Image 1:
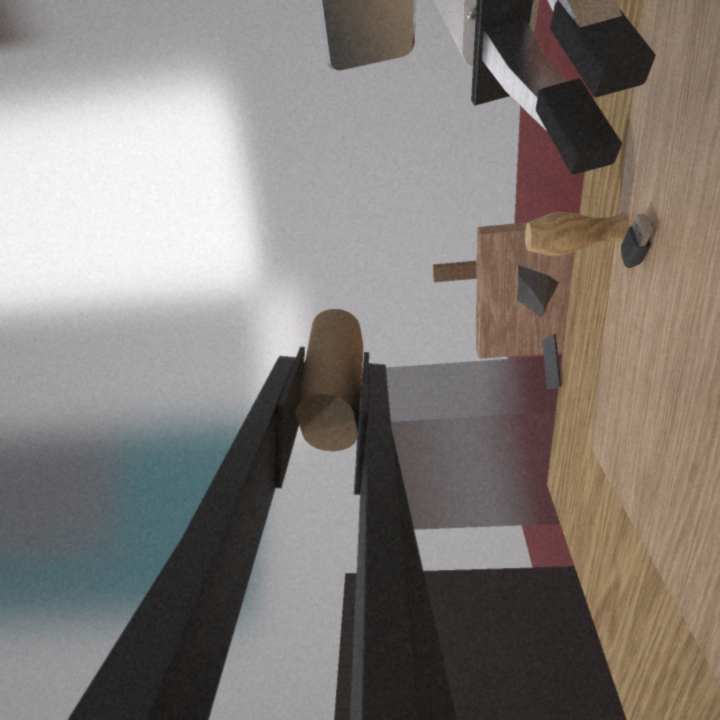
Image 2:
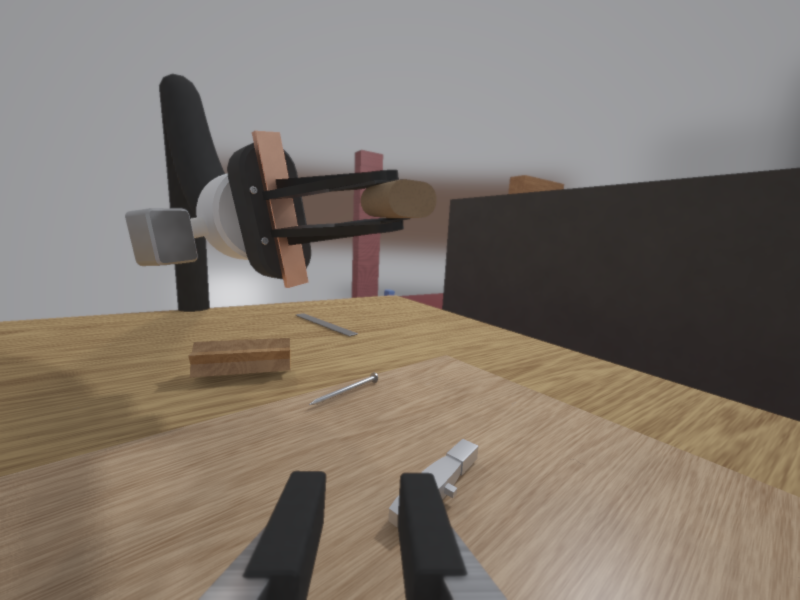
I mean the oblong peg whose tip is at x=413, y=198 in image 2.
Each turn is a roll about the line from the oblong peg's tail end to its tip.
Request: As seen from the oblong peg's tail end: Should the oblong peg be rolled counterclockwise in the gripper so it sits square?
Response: No
